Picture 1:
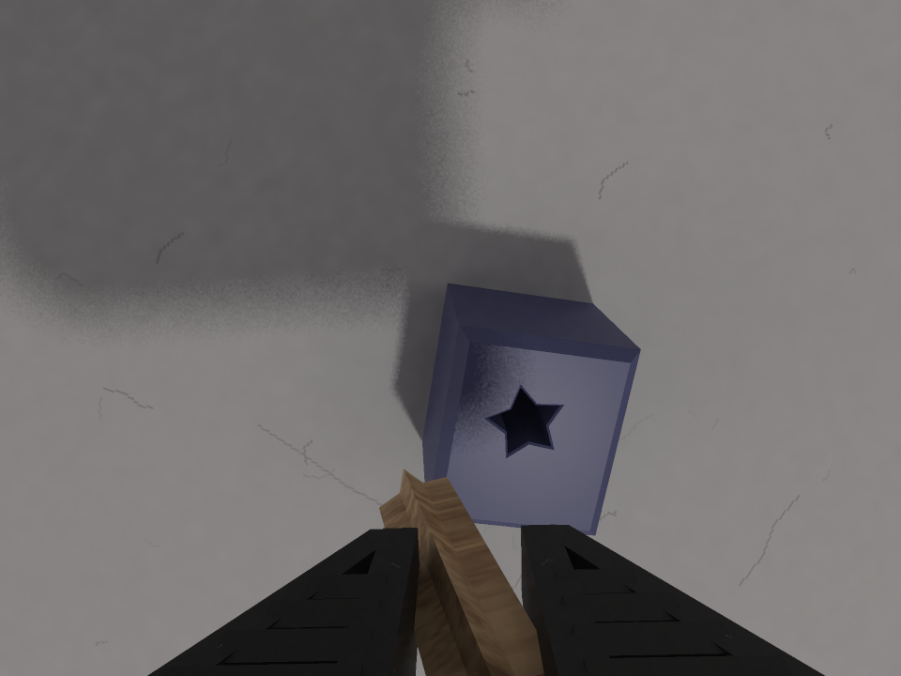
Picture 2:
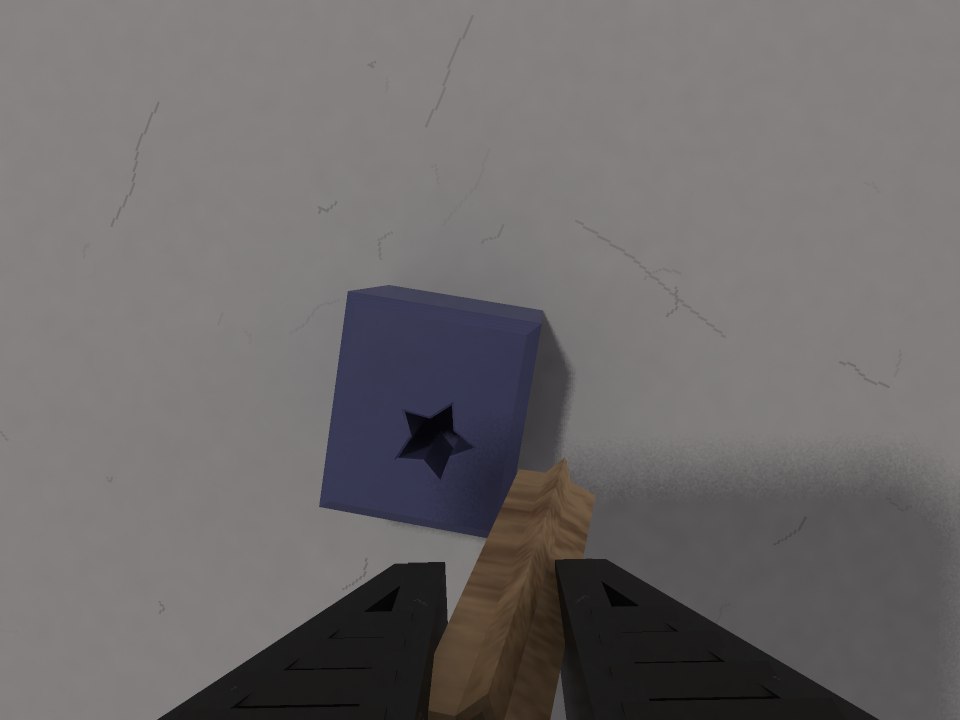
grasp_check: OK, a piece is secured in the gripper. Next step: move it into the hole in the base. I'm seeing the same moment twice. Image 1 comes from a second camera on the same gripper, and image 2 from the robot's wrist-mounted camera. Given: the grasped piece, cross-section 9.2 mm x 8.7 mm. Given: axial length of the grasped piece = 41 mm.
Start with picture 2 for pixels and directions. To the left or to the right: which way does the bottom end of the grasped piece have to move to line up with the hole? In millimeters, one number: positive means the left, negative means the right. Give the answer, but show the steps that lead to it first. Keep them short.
Tip at (553, 491), hole at (433, 441)
Gap along the axis ≈ 22.8 mm
Pushed straight in, it lands at (552, 444)
Its miss has a component of 119.5 px to the right
Scale that way ≈ 6.8 px/mm
Offset = 119.5 / 6.8 = 17.6 mm
Final answer: 17.6
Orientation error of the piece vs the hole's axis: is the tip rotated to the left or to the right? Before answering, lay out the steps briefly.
Tip at (553, 491)
30 mm back along its center line: (501, 653)
If it were straight, that would be at (556, 609)
The difference has a component of 55.7 px to the left
At about 12.93 px/mm, that's 55.7 / 12.93 = 4.3 mm
Its rear end leans asin(4.3 / 30) = 8° that way, so its tip points to the right
Final answer: right
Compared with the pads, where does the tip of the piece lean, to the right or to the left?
right
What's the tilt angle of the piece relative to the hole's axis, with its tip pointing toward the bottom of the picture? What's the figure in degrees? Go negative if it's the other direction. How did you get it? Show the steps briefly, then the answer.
Tip at (553, 491)
30 mm back along its center line: (501, 653)
If it were straight, that would be at (556, 609)
The difference has a component of 50.0 px toward the bottom of the picture
At about 12.18 px/mm, that's 50.0 / 12.18 = 4.1 mm
Its rear end leans asin(4.1 / 30) = 8° that way, so its tip points toward the top of the picture
Final answer: -8
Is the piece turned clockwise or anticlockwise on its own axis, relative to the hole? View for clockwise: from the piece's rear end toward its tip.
anticlockwise
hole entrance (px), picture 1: (525, 423)
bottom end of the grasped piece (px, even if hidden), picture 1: (416, 500)
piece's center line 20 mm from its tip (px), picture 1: (449, 577)
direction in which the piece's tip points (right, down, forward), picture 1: [-0.21, -0.15, 0.97]
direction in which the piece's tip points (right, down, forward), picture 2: [0.23, -0.26, 0.94]
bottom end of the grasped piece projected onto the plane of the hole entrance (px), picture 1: (414, 426)
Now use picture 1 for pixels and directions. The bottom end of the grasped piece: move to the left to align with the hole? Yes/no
no
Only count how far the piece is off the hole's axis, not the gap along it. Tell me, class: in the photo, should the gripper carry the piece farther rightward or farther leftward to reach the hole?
It should carry it farther rightward.
